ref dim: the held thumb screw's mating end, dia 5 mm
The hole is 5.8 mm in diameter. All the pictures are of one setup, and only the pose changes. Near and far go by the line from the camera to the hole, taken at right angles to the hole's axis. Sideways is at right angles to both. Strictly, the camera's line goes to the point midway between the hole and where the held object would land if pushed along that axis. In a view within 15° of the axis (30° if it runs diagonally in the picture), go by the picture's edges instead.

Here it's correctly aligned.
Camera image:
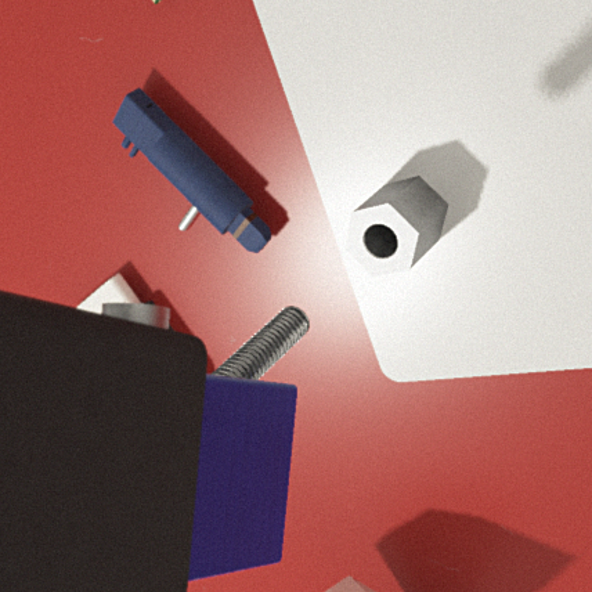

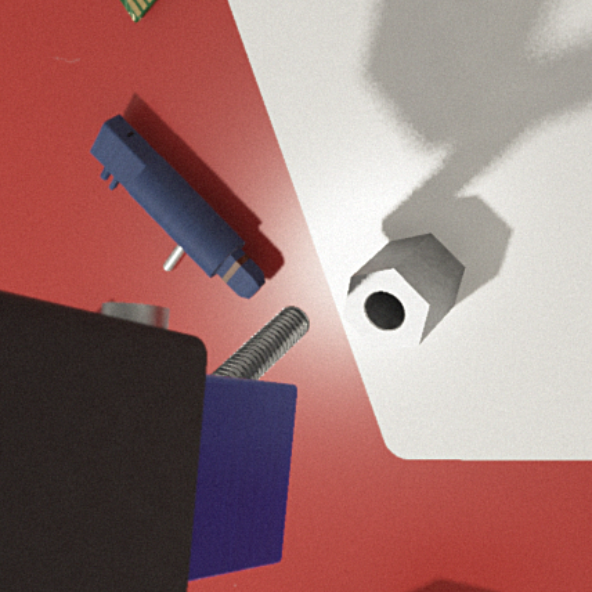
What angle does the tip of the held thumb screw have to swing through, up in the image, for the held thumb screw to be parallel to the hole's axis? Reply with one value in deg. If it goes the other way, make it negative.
-1

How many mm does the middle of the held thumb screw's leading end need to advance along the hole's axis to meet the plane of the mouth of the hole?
3.7 mm

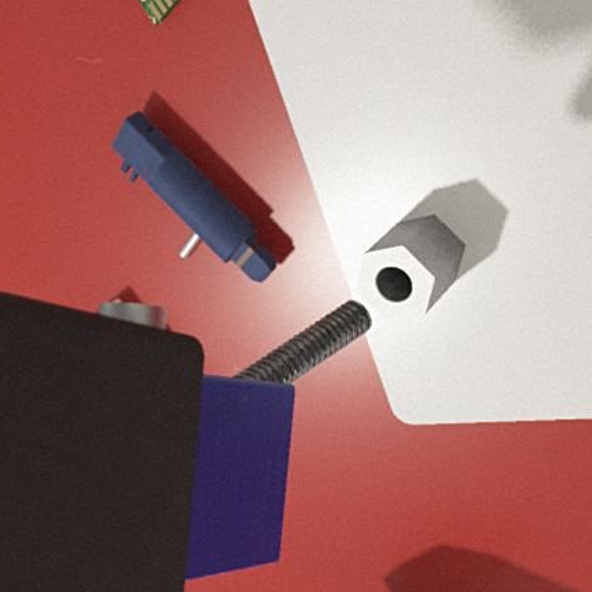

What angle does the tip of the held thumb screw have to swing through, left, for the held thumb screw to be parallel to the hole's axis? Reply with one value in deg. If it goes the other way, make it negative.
10

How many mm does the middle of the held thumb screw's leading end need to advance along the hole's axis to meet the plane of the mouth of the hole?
20.0 mm

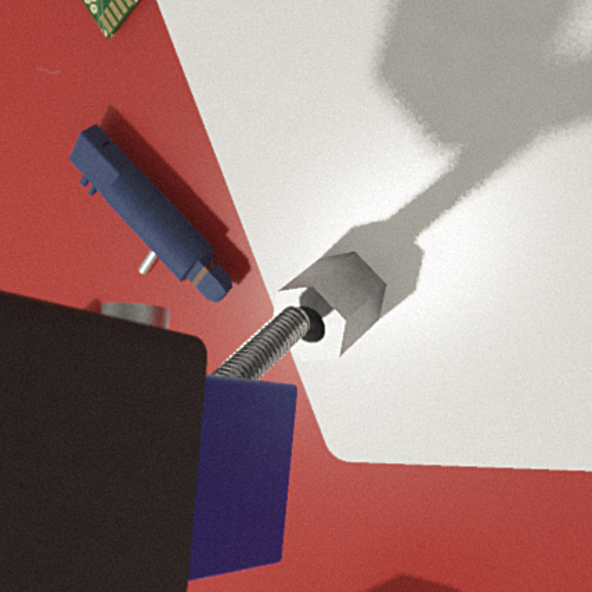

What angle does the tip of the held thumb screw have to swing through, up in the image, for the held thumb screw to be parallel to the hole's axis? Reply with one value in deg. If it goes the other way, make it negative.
-2

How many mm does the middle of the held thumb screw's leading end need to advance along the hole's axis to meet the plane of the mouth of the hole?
2.4 mm

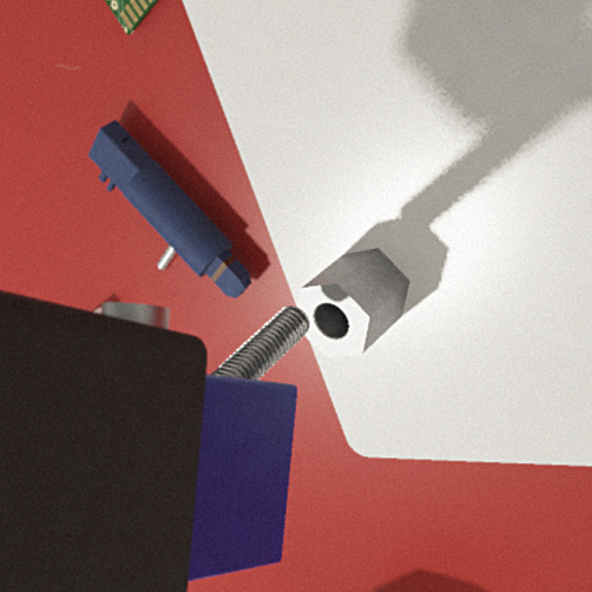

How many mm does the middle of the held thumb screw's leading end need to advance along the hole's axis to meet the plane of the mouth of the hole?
5.5 mm

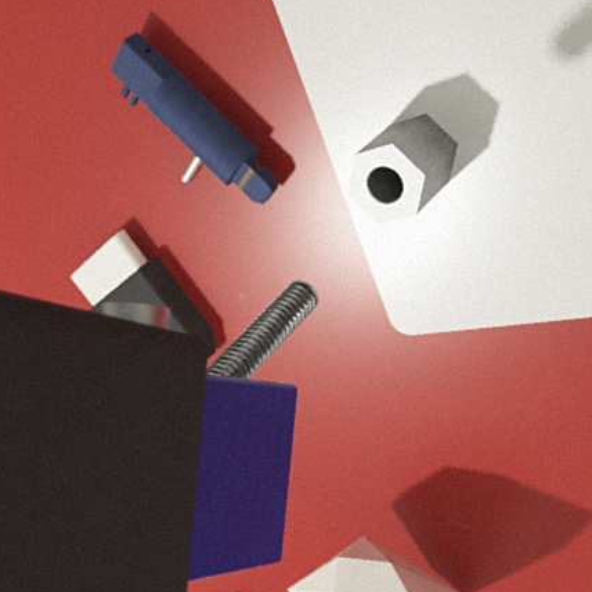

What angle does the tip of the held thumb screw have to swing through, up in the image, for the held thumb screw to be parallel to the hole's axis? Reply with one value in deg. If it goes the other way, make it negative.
-2

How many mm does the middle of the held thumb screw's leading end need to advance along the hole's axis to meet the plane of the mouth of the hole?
26.0 mm

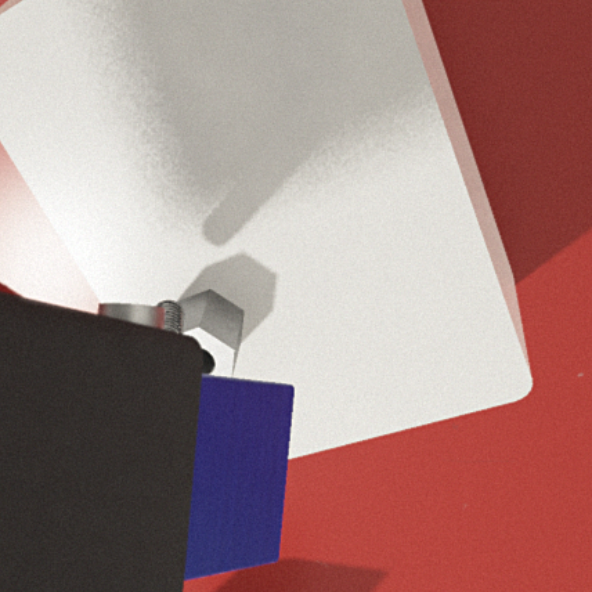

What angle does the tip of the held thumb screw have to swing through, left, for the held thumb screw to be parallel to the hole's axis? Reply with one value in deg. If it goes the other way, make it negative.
-6

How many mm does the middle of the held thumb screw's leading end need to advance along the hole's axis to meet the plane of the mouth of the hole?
0.5 mm

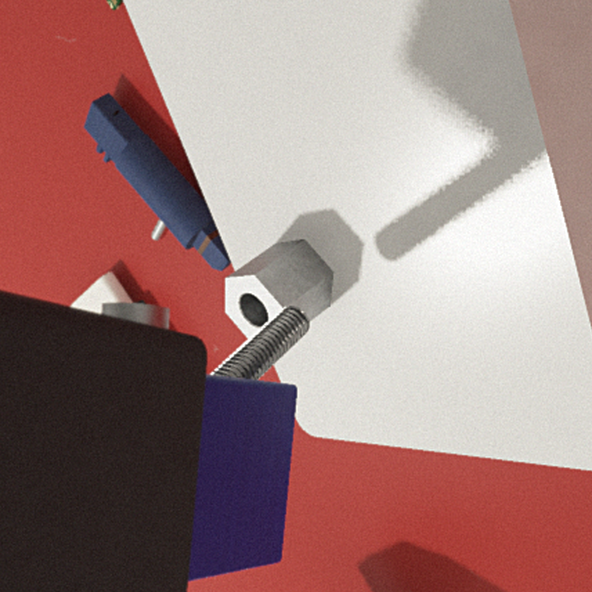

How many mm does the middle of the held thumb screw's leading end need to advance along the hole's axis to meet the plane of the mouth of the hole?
1.0 mm
